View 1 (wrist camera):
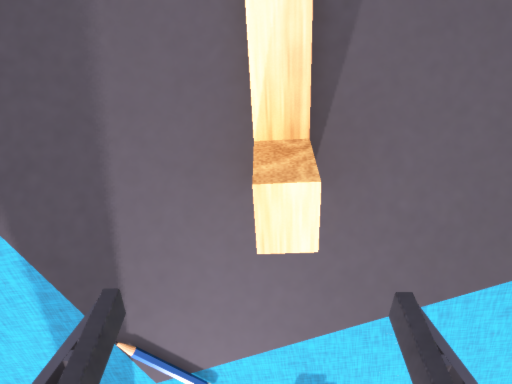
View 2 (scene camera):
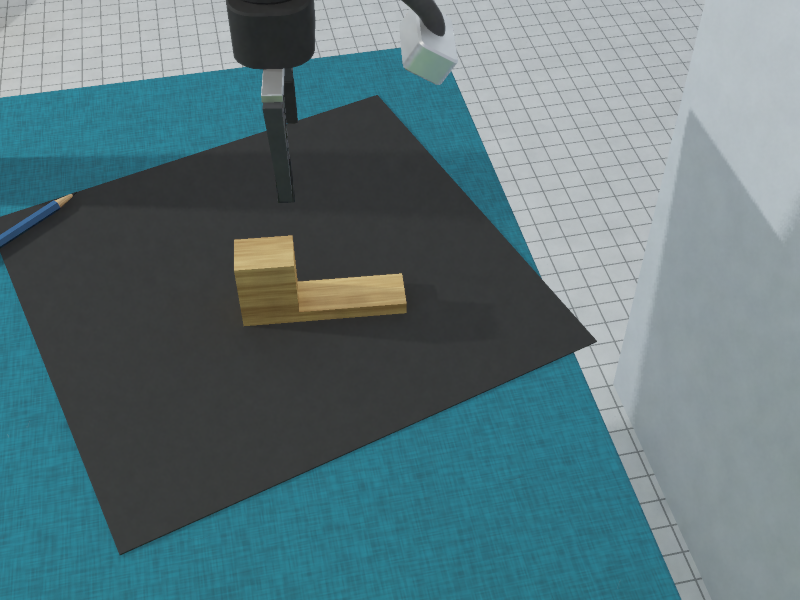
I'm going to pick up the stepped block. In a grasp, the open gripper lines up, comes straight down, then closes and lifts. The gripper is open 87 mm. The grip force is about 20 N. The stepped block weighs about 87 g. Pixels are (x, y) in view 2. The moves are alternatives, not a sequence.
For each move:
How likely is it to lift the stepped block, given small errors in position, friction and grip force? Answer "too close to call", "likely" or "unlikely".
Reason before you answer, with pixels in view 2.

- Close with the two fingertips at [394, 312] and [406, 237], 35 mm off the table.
Way in: clear.
Between the pads: nothing. They close 23 mm short of it.
Answer: unlikely

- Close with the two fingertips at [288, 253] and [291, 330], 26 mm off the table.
Way in: clear.
The fingers overlap it by 40 mm from their tips.
Width at the pads: 35 mm
Once gripped, the pads press on it head-on.
Weight: about 87 g
Center of mass: [289, 285], 1 mm horizontally from the middle of where it's gripped
The pads can hold that.
Answer: likely

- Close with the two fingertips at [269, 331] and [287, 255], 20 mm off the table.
Way in: clear.
The fingers overlap it by 46 mm from their tips.
Width at the pads: 37 mm
Once gripped, the pads press on it about 10° from head-on.
Weight: about 87 g
Center of mass: [289, 285], 9 mm horizontally from the middle of where it's gripped
The pads can hold that.
Answer: likely

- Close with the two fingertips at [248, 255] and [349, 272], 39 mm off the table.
Way in: clear.
The fingers overlap it by 27 mm from their tips.
They meet a corner or a slope.
That's too steep for friction to hold.
Answer: unlikely

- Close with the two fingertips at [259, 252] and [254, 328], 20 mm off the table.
Way in: clear.
The fingers overlap it by 46 mm from their tips.
Width at the pads: 34 mm
Once gripped, the pads press on it head-on.
Weight: about 87 g
Center of mass: [289, 285], 28 mm horizontally from the middle of where it's gripped
The pads can hold that.
Answer: likely
